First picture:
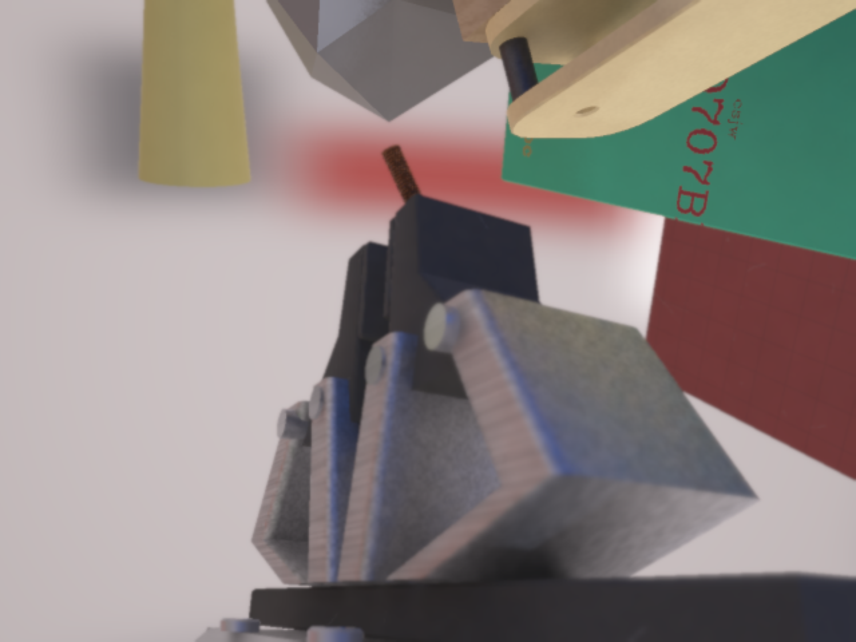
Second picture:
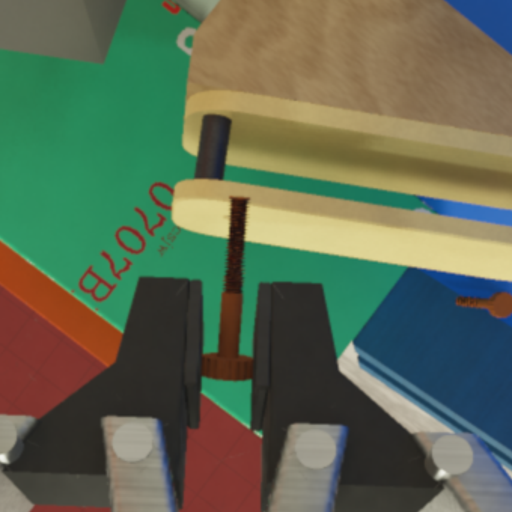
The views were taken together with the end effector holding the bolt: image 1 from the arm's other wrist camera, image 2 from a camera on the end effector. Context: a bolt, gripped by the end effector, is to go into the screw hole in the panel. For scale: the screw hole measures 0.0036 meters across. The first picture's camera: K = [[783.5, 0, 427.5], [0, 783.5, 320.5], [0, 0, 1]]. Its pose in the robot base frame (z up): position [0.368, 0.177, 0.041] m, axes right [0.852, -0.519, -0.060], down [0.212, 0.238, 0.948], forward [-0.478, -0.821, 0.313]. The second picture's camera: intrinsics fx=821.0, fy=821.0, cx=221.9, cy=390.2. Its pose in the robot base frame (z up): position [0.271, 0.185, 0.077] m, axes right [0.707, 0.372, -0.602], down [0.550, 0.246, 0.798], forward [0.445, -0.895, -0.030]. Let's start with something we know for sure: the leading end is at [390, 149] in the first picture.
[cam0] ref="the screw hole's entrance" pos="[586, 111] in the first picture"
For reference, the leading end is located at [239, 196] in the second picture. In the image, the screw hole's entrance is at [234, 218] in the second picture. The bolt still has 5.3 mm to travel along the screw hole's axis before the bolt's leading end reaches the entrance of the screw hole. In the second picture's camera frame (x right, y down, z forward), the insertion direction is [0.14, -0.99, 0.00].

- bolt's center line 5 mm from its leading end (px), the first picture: [405, 181]
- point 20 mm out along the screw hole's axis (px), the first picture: [616, 226]
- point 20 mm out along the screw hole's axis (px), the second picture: [219, 330]
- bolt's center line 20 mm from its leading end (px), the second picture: [228, 349]
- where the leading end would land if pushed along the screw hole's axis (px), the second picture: [245, 156]
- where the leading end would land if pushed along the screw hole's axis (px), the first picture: [381, 113]

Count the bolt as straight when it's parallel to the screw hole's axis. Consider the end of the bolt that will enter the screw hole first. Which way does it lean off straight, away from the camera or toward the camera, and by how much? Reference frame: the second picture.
Toward the camera, 11°

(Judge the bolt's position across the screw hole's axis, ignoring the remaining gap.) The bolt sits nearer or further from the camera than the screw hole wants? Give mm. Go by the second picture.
Nearer, 39.5 mm.

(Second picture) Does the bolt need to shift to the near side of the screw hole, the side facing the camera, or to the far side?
far

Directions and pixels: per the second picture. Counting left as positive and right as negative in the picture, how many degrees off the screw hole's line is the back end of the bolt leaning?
-4°
